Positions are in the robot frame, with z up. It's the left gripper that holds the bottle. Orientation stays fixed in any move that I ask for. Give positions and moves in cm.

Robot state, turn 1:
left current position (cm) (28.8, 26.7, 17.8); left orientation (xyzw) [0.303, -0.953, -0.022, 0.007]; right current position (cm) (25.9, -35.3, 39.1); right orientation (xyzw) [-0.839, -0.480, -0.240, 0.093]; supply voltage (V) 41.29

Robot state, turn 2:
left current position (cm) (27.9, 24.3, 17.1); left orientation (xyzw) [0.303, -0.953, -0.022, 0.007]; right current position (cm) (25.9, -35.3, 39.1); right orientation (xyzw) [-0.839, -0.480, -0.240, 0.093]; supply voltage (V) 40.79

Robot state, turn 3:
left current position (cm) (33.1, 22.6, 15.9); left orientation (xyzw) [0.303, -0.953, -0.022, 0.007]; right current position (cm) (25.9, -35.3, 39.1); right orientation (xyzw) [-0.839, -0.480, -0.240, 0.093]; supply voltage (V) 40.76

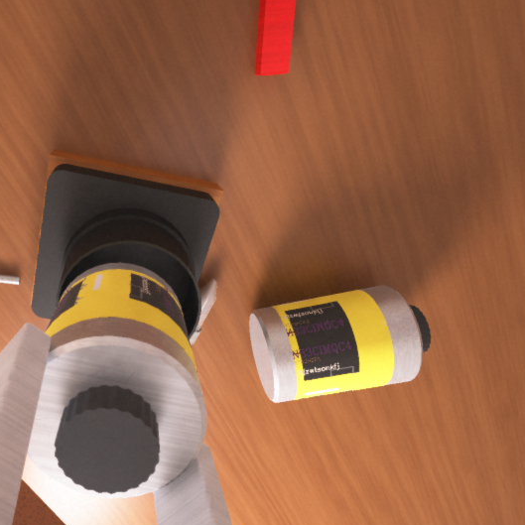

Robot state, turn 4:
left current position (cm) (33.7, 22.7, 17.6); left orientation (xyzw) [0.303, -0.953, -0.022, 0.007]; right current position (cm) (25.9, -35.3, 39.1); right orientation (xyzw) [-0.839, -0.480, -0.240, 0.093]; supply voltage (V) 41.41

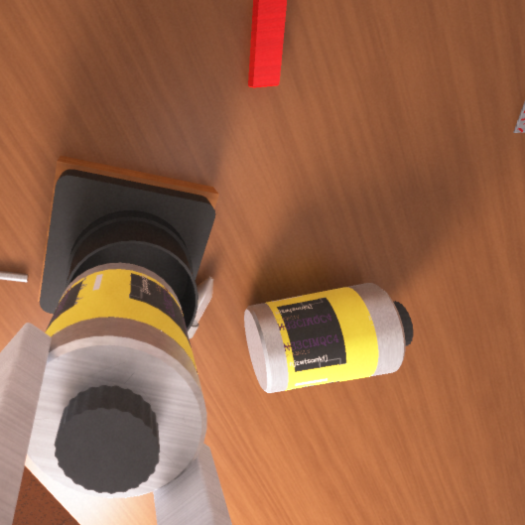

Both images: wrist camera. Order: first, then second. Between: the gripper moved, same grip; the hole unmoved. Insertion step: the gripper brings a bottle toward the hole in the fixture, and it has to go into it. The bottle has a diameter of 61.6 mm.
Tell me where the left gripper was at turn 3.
(33.1, 22.6, 15.9)
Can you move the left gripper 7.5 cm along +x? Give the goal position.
(41.2, 22.7, 17.6)
